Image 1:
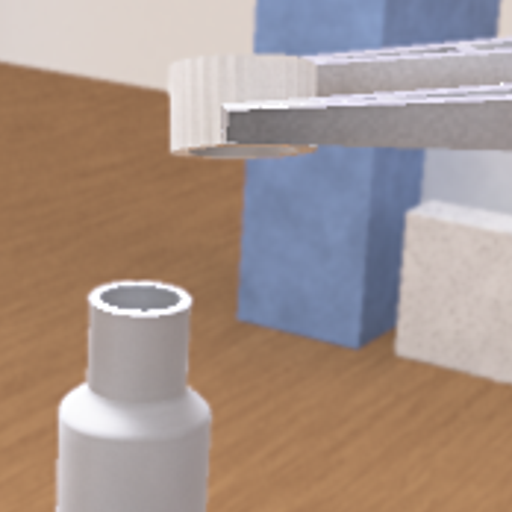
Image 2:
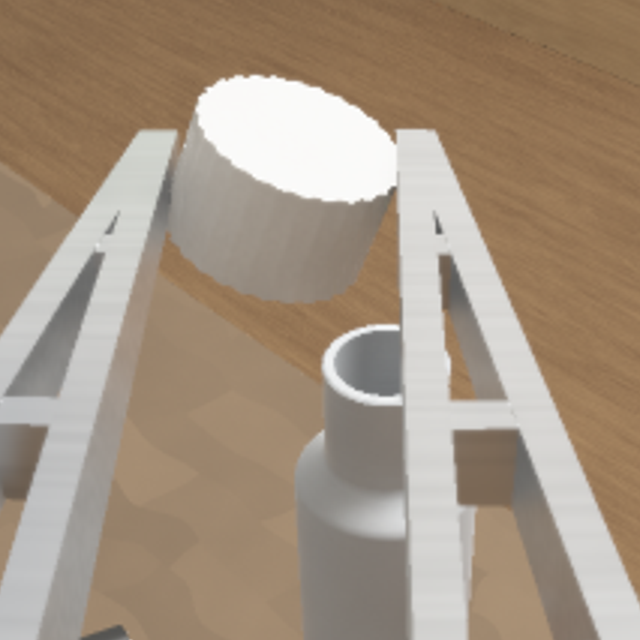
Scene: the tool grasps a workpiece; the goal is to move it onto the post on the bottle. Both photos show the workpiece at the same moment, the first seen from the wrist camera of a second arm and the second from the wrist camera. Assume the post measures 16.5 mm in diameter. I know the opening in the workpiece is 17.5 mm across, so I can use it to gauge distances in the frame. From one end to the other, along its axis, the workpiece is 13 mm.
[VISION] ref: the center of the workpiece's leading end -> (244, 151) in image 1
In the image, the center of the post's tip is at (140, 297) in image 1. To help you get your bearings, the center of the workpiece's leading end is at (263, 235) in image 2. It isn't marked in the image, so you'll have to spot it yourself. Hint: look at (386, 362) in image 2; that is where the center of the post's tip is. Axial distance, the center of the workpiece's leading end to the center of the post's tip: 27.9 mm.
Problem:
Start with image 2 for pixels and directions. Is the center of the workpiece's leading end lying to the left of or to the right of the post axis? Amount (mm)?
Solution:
Left, 14.2 mm
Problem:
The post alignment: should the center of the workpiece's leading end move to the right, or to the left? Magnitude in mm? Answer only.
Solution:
Right, 14.2 mm
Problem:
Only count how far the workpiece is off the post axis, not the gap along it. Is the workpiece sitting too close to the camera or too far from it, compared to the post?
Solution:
Too close
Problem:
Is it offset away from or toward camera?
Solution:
Toward
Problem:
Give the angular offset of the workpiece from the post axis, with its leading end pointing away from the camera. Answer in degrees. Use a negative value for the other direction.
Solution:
2
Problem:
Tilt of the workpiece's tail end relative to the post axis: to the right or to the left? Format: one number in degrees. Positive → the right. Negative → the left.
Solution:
20
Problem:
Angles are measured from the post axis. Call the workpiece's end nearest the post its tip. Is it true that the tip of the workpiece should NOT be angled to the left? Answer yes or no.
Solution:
yes
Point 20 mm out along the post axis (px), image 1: (145, 179)
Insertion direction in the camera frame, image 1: [-0.07, 0.97, 0.23]
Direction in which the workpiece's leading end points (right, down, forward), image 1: [0.02, 1.00, -0.10]
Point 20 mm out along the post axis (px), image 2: (386, 232)
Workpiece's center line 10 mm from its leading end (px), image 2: (290, 161)
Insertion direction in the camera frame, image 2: [0.00, 0.85, 0.53]
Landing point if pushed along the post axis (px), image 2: (274, 426)
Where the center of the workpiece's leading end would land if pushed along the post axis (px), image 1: (234, 322)
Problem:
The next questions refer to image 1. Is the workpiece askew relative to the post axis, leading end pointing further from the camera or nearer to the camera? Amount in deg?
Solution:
Nearer, 19°
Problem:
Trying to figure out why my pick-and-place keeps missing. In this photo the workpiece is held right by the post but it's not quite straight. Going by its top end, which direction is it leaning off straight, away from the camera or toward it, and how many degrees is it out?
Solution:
Away from the camera, 19°
